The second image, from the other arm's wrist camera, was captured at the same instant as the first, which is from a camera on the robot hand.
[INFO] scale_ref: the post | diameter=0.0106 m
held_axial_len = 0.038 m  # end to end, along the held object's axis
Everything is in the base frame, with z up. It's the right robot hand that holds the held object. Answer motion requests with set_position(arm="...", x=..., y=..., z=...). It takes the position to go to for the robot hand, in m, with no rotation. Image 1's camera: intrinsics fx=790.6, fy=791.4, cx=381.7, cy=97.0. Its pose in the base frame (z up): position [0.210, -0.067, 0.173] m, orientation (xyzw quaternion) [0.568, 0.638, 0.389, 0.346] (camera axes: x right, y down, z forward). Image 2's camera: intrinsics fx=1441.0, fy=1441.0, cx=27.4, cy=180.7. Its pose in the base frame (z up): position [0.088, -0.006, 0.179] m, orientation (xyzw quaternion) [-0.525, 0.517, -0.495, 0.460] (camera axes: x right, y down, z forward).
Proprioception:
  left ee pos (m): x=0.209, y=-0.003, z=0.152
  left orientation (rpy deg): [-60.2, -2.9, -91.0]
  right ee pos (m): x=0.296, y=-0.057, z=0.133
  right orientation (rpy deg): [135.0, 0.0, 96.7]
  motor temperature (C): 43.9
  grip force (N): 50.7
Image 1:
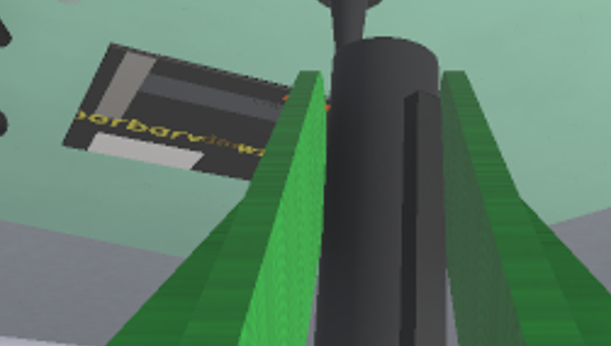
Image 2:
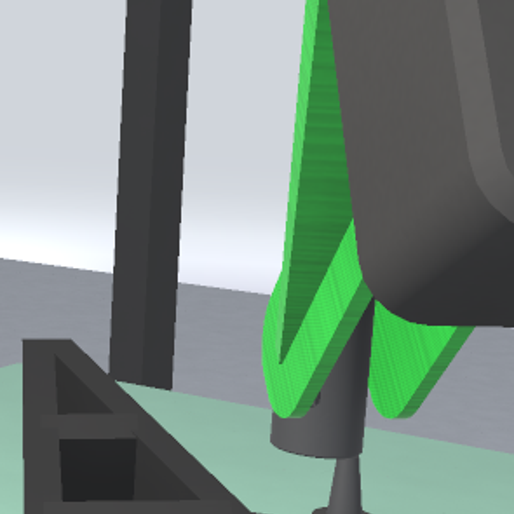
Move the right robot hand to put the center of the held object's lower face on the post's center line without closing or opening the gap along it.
set_position(arm="right", x=0.296, y=-0.062, z=0.133)

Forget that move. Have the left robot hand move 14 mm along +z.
set_position(arm="left", x=0.209, y=-0.003, z=0.166)
